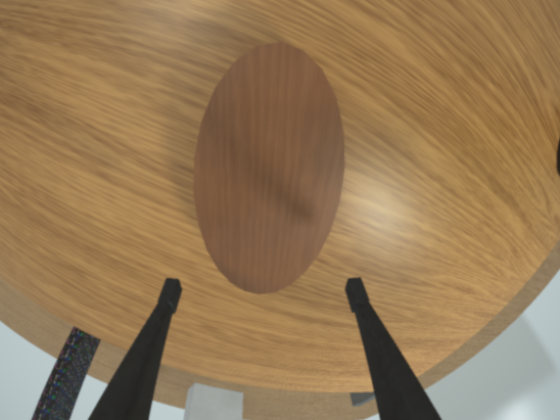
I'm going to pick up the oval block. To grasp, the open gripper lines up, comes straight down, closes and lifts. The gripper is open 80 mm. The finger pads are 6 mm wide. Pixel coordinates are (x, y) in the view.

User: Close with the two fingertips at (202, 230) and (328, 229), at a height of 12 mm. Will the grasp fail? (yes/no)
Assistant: no
